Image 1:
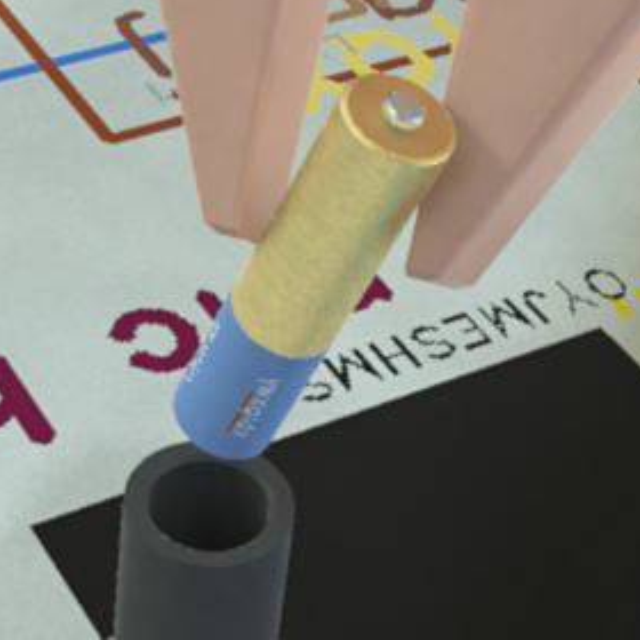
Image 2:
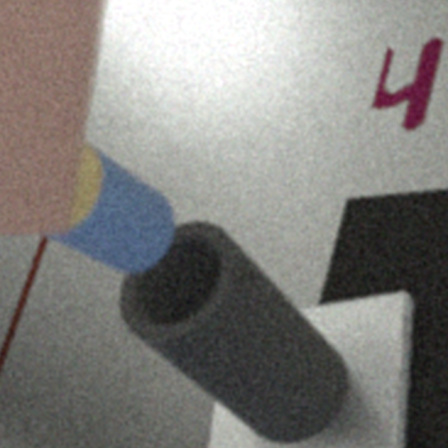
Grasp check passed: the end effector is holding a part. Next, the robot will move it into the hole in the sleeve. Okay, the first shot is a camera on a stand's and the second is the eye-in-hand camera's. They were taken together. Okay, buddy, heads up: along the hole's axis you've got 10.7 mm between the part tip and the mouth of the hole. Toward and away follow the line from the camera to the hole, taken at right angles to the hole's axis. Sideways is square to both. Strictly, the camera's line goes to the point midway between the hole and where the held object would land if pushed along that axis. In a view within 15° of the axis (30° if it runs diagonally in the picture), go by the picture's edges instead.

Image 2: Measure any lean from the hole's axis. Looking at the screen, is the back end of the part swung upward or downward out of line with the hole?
downward
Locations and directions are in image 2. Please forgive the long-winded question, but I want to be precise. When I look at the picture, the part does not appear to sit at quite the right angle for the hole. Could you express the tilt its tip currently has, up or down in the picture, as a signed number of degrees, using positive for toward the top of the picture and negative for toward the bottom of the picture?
+7°
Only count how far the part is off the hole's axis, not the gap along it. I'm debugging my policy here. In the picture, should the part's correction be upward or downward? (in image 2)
Downward
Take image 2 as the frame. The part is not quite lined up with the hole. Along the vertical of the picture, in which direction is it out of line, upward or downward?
Upward
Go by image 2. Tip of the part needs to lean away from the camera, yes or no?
No
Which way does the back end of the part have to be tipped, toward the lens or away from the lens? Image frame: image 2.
Away from the lens
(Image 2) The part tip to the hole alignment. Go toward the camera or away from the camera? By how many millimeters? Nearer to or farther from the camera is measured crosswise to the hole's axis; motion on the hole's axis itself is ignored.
0 mm
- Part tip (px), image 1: (222, 416)
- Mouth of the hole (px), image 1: (209, 501)
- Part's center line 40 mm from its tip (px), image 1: (381, 147)
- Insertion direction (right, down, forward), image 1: [-0.06, 0.82, 0.57]
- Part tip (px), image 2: (136, 230)
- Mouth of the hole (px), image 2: (175, 279)
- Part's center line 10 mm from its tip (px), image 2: (92, 205)
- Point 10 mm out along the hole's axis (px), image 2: (131, 238)
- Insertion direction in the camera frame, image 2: [0.61, 0.40, 0.68]
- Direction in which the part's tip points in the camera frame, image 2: [0.55, 0.13, 0.82]
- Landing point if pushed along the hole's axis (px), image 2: (183, 275)
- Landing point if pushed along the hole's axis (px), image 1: (214, 494)
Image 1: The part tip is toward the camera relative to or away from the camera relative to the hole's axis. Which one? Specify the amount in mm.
Away, 1 mm
